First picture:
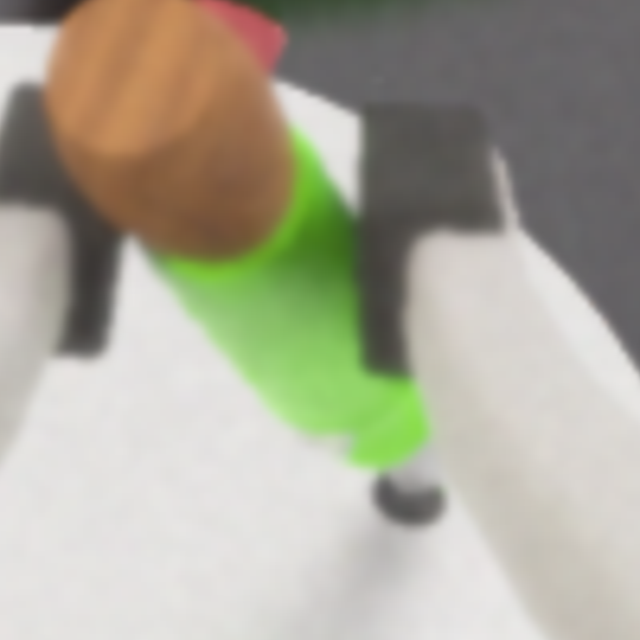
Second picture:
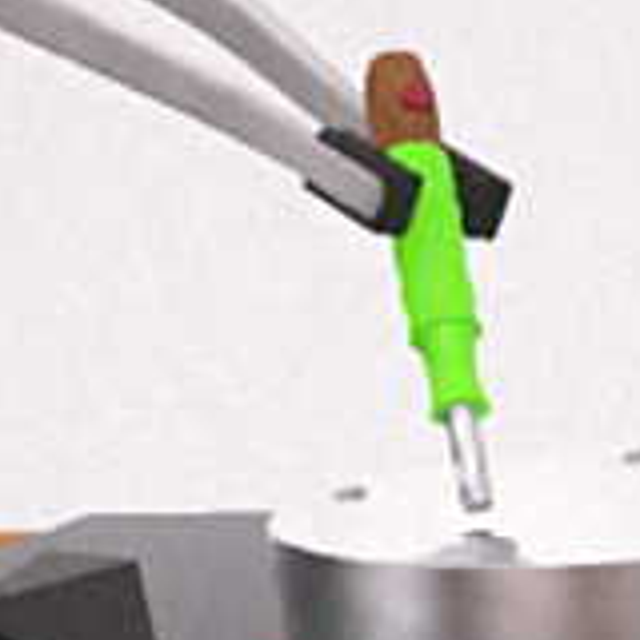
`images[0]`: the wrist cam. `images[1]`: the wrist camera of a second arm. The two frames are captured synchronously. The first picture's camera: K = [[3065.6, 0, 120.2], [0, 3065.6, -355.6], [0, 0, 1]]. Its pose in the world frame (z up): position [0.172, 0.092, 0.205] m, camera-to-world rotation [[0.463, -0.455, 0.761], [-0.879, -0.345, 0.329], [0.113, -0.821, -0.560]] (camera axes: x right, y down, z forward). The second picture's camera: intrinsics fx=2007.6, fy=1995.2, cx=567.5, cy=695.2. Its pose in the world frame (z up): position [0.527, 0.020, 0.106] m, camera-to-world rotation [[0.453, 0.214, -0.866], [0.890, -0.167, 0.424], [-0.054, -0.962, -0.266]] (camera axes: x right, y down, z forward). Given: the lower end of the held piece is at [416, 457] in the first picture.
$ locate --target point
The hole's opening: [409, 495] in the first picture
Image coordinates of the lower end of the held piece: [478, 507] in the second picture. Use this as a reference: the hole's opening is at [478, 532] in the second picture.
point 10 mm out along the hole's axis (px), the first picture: [437, 383]
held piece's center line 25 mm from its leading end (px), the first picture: [330, 341]
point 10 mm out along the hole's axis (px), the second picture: [473, 453]
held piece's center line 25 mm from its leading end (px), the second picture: [445, 333]
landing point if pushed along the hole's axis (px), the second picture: [480, 532]
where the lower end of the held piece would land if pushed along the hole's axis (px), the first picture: [407, 492]
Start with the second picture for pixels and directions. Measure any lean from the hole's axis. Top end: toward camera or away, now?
away
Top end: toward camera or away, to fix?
toward
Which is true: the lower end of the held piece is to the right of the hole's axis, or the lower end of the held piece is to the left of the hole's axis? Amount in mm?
0.3 mm right
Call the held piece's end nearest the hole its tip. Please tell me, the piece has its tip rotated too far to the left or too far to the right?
Too far to the right.
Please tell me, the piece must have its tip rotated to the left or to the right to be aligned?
To the left.
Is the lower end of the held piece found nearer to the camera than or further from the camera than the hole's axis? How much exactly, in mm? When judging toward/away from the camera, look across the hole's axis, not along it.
0.1 mm nearer
